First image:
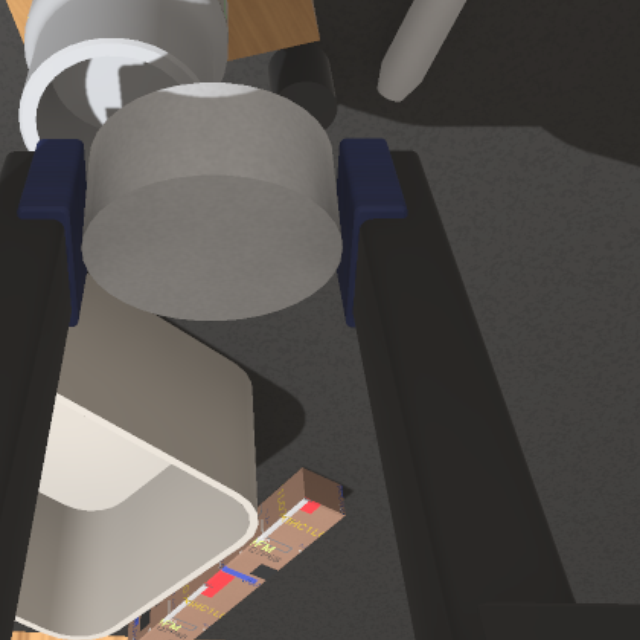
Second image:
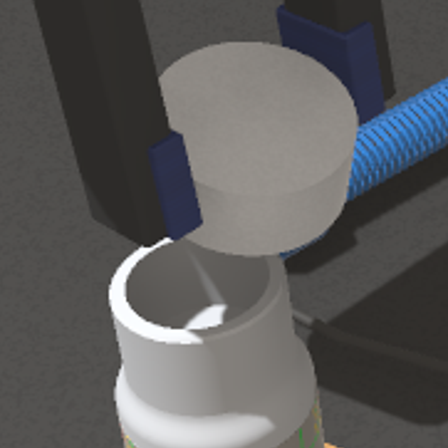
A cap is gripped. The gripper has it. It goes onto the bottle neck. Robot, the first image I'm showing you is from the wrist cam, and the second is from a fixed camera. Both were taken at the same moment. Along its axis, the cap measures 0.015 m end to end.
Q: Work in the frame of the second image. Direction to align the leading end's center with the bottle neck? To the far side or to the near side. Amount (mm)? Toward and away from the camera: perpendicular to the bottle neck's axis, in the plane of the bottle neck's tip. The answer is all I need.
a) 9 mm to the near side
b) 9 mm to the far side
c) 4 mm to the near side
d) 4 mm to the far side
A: a
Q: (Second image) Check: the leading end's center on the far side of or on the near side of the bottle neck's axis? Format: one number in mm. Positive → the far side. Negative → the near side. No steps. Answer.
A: 9
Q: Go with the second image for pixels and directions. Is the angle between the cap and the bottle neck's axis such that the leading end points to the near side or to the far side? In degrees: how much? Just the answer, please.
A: 12.8° to the far side
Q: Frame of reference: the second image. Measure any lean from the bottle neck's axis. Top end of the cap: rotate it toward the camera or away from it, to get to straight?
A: Away
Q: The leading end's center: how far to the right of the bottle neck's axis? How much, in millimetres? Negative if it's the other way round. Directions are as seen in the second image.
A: 10
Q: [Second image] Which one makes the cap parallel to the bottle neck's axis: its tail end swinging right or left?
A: left
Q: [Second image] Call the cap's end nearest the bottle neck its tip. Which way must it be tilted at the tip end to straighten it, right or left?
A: right
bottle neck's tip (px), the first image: (116, 125)
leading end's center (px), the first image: (210, 164)
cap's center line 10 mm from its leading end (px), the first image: (211, 224)
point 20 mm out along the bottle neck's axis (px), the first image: (104, 210)
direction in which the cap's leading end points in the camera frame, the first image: [0.01, -0.77, 0.63]
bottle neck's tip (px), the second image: (197, 280)
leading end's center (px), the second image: (246, 178)
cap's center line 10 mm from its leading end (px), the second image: (250, 136)
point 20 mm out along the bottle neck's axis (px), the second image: (180, 183)
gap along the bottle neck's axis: 12 mm
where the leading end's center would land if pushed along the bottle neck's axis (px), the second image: (255, 235)
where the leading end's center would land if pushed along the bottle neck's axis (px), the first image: (210, 115)
